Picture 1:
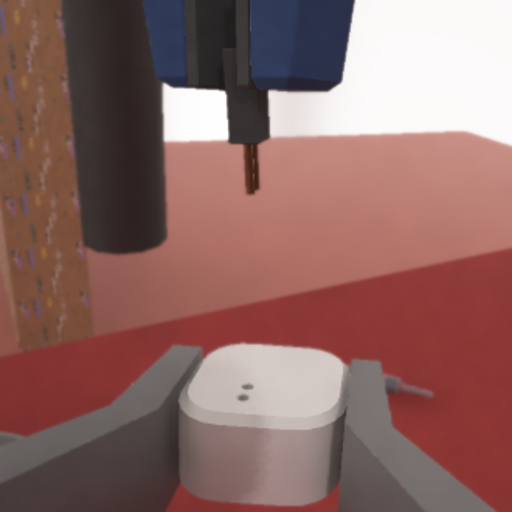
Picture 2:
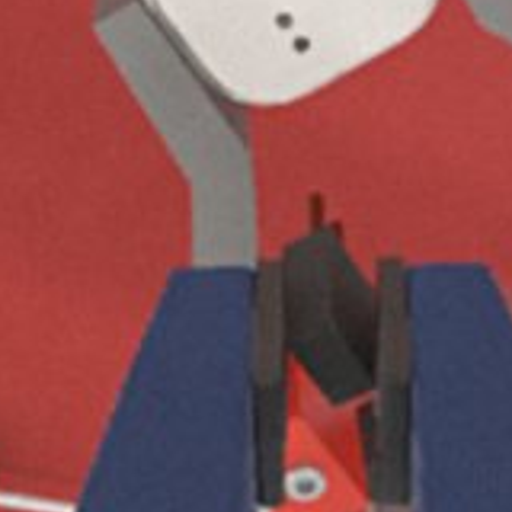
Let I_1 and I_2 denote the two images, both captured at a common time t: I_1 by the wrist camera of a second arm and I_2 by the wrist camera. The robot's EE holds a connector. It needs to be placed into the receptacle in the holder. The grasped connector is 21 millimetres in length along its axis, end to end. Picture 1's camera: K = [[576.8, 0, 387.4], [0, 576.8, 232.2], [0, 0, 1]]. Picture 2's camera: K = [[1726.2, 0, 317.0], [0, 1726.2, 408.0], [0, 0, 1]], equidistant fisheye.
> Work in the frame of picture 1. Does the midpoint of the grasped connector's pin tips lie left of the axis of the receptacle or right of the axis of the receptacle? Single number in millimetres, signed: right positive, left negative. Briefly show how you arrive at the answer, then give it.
Tip at (253, 191), receptacle at (245, 391)
Gap along the axis ≈ 35.0 mm
Pushed straight in, it lands at (247, 391)
Its miss has a component of 1.6 px right
Scale that way ≈ 6.0 px/mm
Offset = 1.6 / 6.0 = 0.3 mm
Answer: +0.3

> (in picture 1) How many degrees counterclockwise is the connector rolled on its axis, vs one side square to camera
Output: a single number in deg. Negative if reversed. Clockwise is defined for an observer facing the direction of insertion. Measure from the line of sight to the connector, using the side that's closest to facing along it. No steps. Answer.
-13

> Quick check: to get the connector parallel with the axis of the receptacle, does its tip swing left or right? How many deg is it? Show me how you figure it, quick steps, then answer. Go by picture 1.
Tip at (253, 191)
10 mm back along its center line: (249, 126)
If it were straight, that would be at (255, 126)
The difference has a component of 5.4 px left
At about 6.83 px/mm, that's 5.4 / 6.83 = 0.8 mm
Its tail end leans asin(0.8 / 10) = 5° that way, so its tip points right
Answer: Left, 5°

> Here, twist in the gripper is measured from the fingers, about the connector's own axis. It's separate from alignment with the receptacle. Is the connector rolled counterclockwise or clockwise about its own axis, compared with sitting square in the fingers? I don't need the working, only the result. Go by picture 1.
Counterclockwise

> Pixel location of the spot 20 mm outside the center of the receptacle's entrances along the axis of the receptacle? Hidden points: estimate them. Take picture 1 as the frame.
(248, 282)

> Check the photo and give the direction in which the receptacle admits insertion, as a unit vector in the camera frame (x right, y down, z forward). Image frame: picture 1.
[-0.09, 0.96, 0.27]

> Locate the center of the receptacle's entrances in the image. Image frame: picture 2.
(293, 33)

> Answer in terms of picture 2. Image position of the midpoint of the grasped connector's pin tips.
(326, 212)

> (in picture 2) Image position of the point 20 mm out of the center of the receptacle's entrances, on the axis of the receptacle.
(309, 128)

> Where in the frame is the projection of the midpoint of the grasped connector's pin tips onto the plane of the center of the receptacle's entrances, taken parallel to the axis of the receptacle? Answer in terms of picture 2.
(294, 31)
